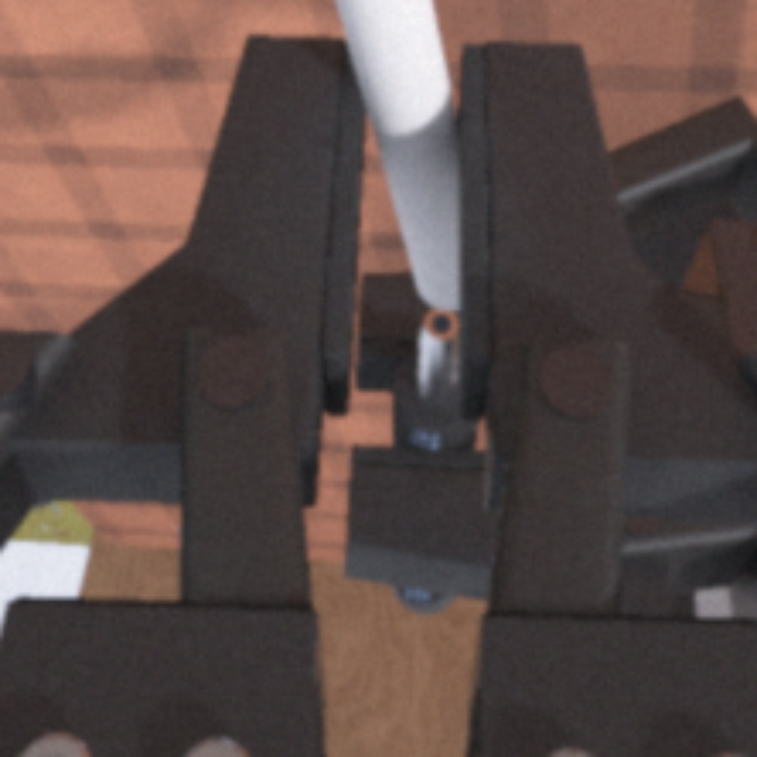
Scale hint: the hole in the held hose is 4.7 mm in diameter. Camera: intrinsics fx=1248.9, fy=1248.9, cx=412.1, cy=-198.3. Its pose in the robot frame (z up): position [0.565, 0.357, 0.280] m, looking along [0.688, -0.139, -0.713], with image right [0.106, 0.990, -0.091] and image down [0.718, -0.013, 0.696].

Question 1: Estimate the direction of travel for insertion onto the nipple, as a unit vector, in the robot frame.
[0.99, -0.12, 0.08]

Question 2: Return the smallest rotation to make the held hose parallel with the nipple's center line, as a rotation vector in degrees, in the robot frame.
[1, 0, -10]

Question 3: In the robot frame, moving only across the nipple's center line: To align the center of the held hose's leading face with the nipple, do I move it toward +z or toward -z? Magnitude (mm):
-z, 1.2 mm

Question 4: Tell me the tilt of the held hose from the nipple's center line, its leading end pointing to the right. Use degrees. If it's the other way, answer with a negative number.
9.6

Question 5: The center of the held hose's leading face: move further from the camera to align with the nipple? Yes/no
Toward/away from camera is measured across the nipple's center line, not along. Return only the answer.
Yes

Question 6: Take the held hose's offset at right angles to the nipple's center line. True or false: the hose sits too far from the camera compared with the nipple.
False

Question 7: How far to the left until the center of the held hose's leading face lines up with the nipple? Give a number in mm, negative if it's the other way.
0.8

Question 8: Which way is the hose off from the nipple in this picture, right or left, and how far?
Right, 0.8 mm

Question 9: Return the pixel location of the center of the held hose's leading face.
[452, 277]

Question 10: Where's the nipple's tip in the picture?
[441, 323]

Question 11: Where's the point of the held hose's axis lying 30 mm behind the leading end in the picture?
[403, 80]

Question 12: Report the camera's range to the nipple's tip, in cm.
13.7 cm

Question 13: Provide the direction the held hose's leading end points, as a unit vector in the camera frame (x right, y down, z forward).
[0.15, 0.76, 0.63]

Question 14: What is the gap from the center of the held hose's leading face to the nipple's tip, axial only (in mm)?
11.3 mm

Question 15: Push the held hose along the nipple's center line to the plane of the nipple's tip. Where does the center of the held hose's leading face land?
[448, 335]
